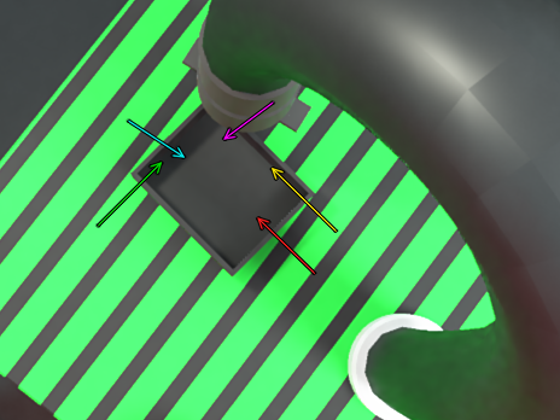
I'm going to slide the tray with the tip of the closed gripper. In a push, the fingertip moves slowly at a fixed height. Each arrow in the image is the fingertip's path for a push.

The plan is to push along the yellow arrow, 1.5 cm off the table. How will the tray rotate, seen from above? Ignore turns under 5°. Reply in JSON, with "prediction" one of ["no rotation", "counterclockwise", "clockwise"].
{"prediction": "counterclockwise"}
